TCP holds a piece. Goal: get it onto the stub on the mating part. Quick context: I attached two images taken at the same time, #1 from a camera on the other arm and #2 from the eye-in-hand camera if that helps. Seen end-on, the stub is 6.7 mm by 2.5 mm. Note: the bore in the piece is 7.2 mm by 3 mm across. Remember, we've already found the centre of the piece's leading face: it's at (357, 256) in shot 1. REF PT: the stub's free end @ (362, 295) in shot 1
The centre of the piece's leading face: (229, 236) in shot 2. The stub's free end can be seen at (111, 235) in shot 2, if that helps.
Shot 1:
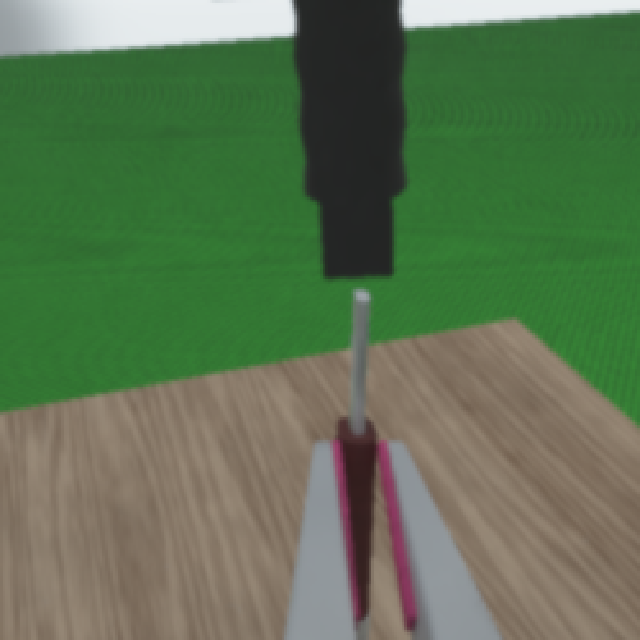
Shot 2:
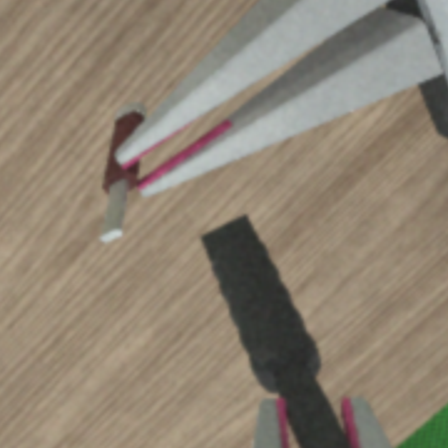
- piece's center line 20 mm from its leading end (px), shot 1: (352, 119)
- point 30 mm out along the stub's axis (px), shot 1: (368, 137)
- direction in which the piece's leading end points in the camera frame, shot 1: [0.10, 0.88, 0.47]
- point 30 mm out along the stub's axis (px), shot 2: (100, 303)
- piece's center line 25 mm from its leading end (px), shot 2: (255, 295)
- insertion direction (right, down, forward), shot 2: [-0.02, -0.60, 0.80]
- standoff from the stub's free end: 16.7 mm
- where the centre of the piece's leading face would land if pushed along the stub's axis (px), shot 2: (227, 202)
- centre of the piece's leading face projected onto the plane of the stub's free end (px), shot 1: (353, 365)

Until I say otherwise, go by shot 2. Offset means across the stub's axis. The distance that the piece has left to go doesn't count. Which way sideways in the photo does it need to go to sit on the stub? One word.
left

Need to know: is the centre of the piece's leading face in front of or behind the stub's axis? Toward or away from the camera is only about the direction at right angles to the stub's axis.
in front

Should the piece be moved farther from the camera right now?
Yes

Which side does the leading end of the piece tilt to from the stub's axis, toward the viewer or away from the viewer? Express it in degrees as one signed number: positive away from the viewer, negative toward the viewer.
2

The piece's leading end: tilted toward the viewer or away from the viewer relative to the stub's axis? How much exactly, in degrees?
away, 2°

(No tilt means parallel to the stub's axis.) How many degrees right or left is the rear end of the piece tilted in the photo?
13° right.

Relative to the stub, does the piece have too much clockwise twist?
Yes.

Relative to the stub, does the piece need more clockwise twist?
No.

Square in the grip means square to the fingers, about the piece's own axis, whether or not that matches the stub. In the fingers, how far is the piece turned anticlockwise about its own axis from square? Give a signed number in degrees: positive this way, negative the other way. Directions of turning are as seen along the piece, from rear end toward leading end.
22
